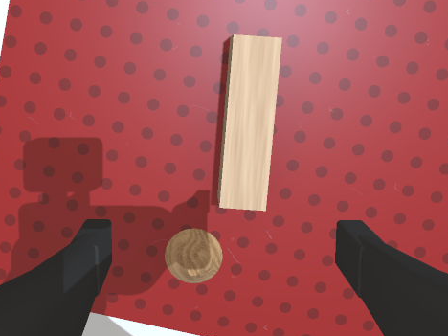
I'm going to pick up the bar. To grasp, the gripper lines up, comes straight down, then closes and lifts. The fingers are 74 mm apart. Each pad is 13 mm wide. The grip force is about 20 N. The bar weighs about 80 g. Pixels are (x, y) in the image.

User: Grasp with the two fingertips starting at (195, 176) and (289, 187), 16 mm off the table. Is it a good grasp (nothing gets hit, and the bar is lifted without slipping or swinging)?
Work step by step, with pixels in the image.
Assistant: Way in: clear.
The fingers overlap it by 13 mm from their tips.
Width at the pads: 35 mm
Once gripped, the pads press on it head-on.
Weight: about 80 g
Center of mass: (247, 122), 47 mm horizontally from the middle of where it's gripped
The pads can hold that.
Answer: Yes.
